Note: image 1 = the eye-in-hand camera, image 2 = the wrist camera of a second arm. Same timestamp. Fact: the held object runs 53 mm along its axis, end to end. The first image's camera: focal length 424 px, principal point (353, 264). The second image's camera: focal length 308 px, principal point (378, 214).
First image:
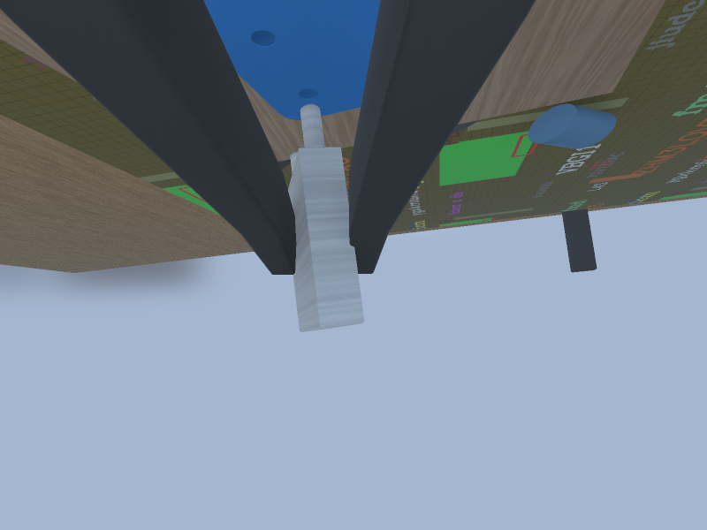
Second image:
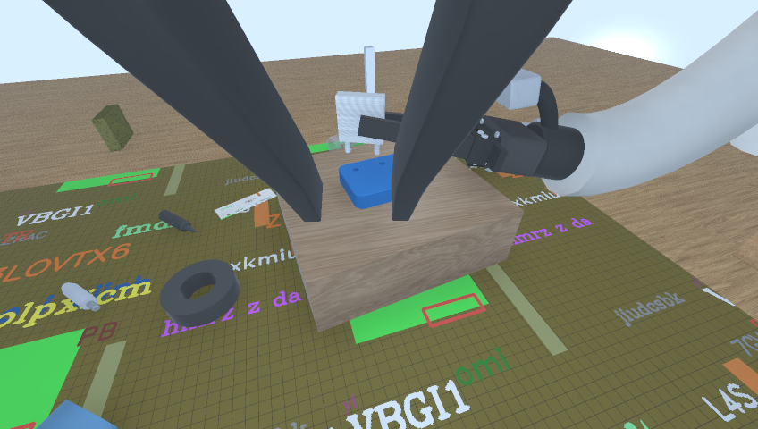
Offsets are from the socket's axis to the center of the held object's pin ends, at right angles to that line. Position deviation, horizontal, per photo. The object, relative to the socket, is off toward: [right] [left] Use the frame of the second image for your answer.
Left
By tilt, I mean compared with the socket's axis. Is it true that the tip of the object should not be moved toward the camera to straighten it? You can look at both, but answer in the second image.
No
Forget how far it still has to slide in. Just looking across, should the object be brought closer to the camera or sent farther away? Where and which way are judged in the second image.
farther away
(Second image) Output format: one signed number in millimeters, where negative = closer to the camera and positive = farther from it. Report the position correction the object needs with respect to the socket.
2.5
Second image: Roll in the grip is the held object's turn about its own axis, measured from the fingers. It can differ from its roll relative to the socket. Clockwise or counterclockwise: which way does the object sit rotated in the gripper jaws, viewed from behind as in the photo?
Clockwise
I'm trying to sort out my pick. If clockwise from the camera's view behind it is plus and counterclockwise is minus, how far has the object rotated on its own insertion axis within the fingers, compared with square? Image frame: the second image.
13°
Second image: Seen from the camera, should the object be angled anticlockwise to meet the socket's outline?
Yes
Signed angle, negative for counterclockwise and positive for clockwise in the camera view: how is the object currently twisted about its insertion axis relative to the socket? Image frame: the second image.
31°
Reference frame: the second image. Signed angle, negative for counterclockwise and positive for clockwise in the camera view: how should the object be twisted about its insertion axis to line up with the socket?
-31°
